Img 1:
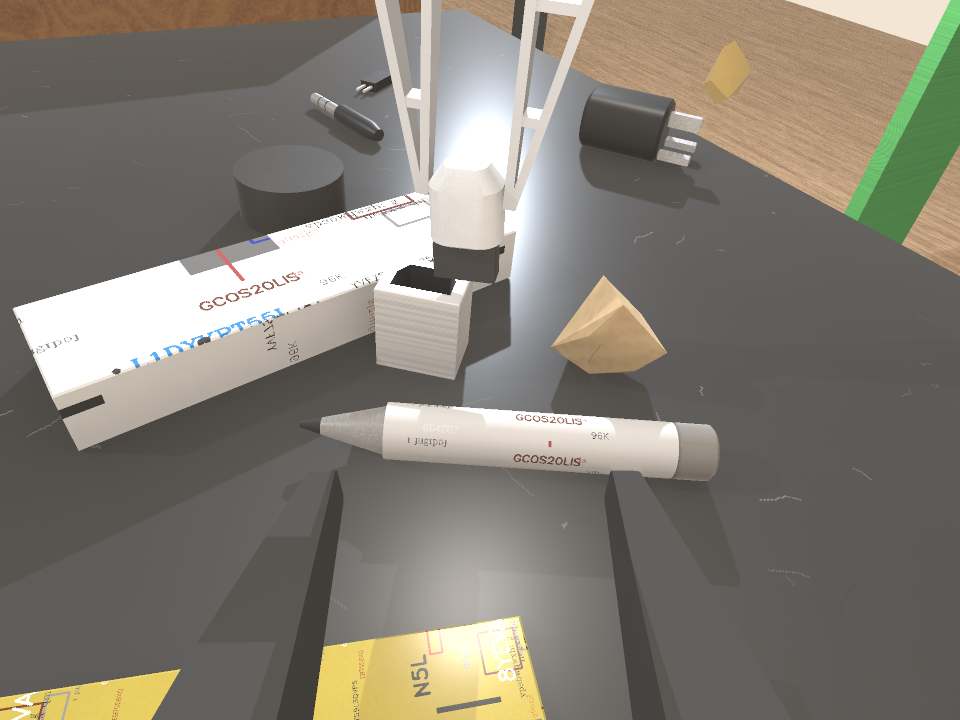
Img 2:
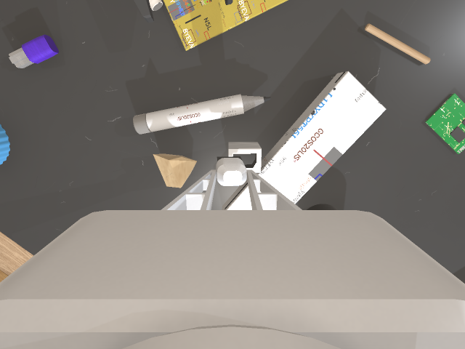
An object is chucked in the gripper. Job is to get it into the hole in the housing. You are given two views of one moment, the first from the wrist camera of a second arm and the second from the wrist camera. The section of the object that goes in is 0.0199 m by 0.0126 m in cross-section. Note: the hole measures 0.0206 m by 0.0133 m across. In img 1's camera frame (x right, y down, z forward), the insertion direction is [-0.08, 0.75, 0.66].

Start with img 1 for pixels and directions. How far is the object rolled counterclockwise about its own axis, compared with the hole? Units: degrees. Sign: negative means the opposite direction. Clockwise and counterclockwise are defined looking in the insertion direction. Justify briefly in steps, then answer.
Across its leading end, its midline runs from (439, 267) to (498, 274)
Matched to the hole, that would run from (439, 267) to (498, 274)
So it's rolled about 0°
Answer: 0

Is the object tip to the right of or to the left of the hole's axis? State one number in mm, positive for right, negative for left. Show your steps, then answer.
Leading end at (468, 270), hole at (425, 278)
Gap along the axis ≈ 5.8 mm
Pushed straight in, it lands at (467, 285)
Its miss has a component of 42.3 px right
Scale that way ≈ 2.98 px/mm
Offset = 42.3 / 2.98 = 14.2 mm
Answer: +14.2

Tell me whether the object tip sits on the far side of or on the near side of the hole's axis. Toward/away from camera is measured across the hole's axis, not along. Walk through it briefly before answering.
Img 1: leading end at (468, 270), hole at (425, 278)
Img 2: leading end at (228, 163), hole at (244, 161)
Let g be the gap along the axis, d the offset away from img 1's camera, and s the offset to the right in img 1
s ≈ 14.2 mm
In img 1 it looks 3.1 mm out along the axis: 0.82 g + 0.57 d - 0.02 s = 3.1
In img 2 it looks -1.1 mm out along the axis: 0.25 g + 0.97 d - 0.02 s = -1.1
Solving: g = 5.7 mm, d = -2.3 mm
Answer: Near side

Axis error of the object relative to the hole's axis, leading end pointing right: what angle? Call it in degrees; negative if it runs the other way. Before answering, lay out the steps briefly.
Leading end at (468, 270)
30 mm back along its center line: (467, 184)
If it were straight, that would be at (475, 186)
The difference has a component of 7.7 px left
At about 3.34 px/mm, that's 7.7 / 3.34 = 2.3 mm
Its back end leans asin(2.3 / 30) = 4° that way, so its leading end points right
Answer: +4

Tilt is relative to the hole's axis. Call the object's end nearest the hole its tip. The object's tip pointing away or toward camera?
toward

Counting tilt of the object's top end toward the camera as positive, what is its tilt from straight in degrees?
-2°
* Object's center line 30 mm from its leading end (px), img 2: (231, 174)
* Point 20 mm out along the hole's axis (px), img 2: (246, 167)
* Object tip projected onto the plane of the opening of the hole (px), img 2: (228, 161)

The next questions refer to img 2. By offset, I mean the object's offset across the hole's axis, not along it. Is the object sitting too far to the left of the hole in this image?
Yes

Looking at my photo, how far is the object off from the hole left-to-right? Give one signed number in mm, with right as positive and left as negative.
-14.4 mm

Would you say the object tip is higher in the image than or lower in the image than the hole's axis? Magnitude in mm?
Lower, 0.8 mm
